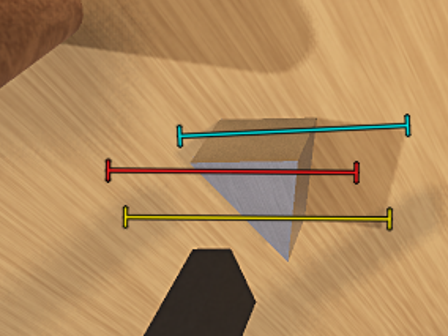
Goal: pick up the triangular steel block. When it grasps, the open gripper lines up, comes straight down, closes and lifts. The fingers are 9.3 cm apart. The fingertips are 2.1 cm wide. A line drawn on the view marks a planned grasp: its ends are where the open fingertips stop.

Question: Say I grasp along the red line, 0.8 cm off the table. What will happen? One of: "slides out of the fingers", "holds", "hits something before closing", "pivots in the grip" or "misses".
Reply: holds
